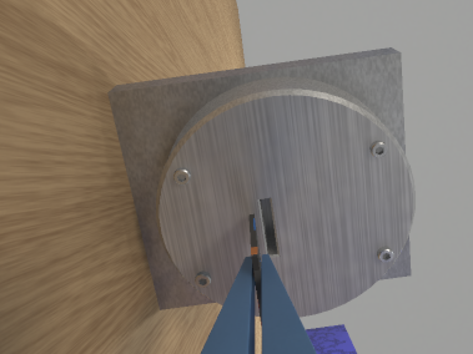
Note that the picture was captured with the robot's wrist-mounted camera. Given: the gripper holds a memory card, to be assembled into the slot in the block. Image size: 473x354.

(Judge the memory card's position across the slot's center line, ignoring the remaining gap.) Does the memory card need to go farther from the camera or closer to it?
Closer to the camera, by 2.9 mm.
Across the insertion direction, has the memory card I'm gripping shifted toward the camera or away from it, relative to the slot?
It has shifted away from the camera.
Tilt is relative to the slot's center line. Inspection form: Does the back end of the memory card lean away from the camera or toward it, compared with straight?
The back end leans 17° toward the camera.
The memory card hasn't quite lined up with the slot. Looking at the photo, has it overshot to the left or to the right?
It has overshot to the left.
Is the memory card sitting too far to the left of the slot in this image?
Yes
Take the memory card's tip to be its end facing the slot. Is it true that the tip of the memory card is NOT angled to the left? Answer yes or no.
no
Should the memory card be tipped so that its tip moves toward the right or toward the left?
Its tip should move toward the right.
